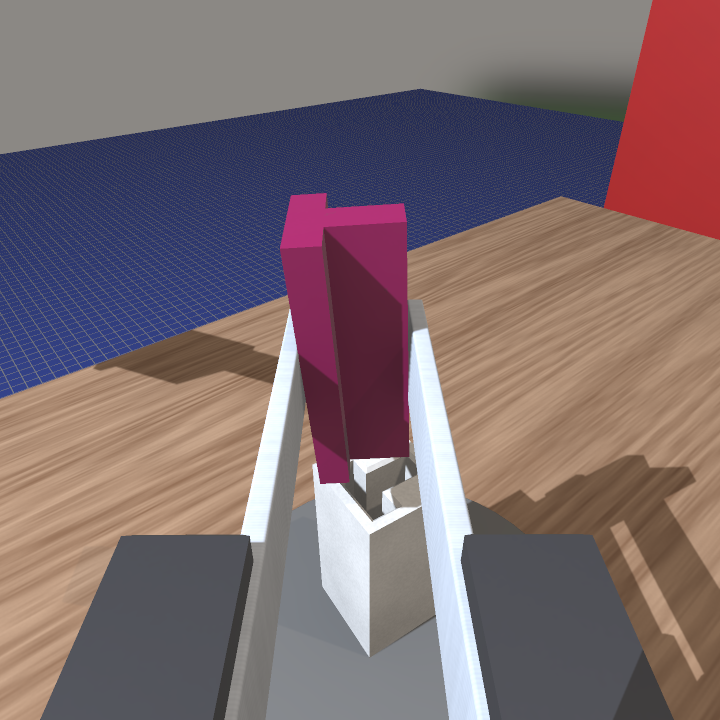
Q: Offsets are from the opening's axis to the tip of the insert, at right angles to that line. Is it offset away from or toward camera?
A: Toward
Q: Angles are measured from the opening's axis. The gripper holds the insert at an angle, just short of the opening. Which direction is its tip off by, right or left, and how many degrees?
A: Right, 3 degrees
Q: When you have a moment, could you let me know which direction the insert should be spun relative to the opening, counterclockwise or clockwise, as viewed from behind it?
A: Counterclockwise
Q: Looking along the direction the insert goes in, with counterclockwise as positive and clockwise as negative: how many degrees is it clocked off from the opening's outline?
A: -33°
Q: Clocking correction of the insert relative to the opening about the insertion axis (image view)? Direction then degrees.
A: CCW 33 deg
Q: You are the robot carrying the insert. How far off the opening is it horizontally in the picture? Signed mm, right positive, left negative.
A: -4.5 mm
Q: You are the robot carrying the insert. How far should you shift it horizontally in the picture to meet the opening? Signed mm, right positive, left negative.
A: +4.5 mm
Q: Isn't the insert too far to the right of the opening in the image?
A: No
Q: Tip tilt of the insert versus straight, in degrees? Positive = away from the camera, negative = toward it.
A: +6°
